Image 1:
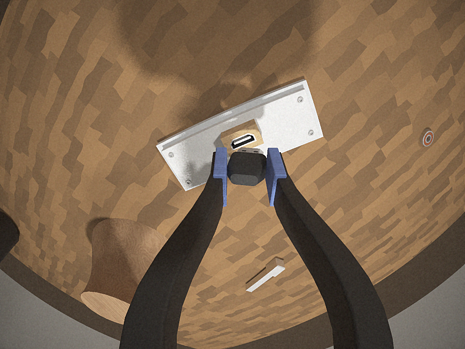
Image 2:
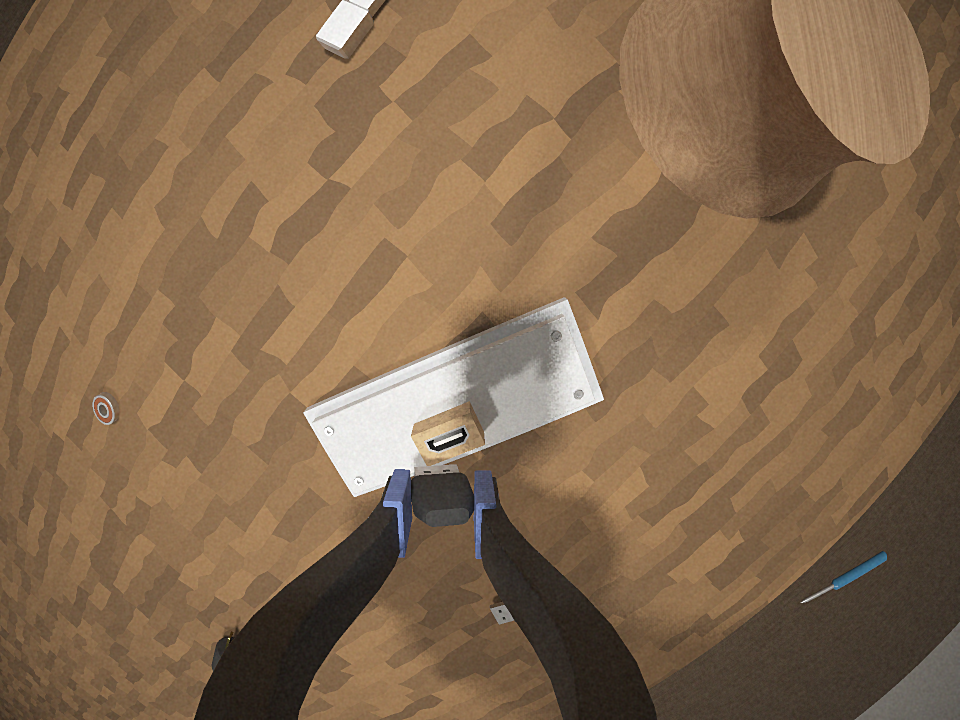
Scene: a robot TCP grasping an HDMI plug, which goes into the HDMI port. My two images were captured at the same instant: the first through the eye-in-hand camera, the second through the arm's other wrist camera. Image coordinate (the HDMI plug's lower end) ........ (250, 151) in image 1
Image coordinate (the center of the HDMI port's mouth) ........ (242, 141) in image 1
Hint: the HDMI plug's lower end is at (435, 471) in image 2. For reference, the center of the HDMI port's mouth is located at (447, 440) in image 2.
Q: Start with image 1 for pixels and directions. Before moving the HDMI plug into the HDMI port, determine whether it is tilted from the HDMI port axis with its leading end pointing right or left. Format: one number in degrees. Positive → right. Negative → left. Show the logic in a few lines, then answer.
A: Leading end at (250, 151)
20 mm back along its center line: (246, 170)
If it were straight, that would be at (253, 169)
The difference has a component of 7.8 px left
At about 2.15 px/mm, that's 7.8 / 2.15 = 3.6 mm
Its tail end leans asin(3.6 / 20) = 10° that way, so its leading end points right
Answer: +10

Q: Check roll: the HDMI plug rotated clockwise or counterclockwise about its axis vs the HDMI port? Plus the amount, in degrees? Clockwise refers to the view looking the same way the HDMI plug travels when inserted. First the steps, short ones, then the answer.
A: Across its leading end, its midline runs from (237, 150) to (263, 152)
Matched to the HDMI port, that would run from (238, 155) to (262, 147)
So it's rolled about 25° clockwise
Answer: clockwise, 25°

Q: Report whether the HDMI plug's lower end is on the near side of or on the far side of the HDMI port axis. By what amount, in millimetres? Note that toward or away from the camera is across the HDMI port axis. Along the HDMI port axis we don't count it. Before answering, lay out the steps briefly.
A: Image 1: leading end at (250, 151), HDMI port at (242, 141)
Image 2: leading end at (435, 471), HDMI port at (447, 440)
Let g be the gap along the axis, d the offset away from image 1's camera, and s the offset to the right in image 1
s ≈ 3.7 mm
In image 1 it looks 6.1 mm out along the axis: 0.38 g + 0.92 d - 0.03 s = 6.1
In image 2 it looks 10.4 mm out along the axis: 0.45 g - 0.87 d + 0.21 s = 10.4
Solving: g = 19.1 mm, d = -1.2 mm
Answer: near side, 1.2 mm
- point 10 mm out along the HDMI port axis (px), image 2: (446, 453)
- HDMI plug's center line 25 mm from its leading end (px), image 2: (446, 512)
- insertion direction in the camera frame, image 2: [-0.03, -0.29, 0.96]
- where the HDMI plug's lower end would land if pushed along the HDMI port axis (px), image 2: (438, 445)
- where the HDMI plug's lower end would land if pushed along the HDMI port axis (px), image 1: (248, 138)

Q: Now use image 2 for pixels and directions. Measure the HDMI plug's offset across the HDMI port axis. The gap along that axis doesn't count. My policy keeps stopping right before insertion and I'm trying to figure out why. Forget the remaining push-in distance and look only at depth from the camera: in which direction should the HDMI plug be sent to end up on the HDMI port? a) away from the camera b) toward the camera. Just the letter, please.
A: b

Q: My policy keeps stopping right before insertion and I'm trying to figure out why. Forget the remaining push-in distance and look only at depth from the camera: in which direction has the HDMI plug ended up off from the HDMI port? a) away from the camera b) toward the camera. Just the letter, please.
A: a

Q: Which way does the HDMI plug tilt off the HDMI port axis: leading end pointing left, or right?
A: left

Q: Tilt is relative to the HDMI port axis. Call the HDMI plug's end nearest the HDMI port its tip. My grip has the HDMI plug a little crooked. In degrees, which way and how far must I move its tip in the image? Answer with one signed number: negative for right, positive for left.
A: -10°
